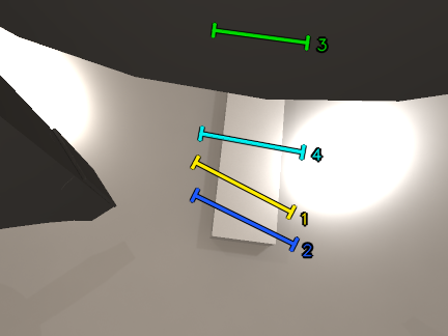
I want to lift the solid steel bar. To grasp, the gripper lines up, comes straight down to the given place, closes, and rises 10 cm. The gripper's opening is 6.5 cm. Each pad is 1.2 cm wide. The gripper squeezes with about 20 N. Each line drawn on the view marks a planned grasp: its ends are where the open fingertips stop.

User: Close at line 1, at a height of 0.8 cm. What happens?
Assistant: It swings in the fingers, since they grip too far from its center of mass.
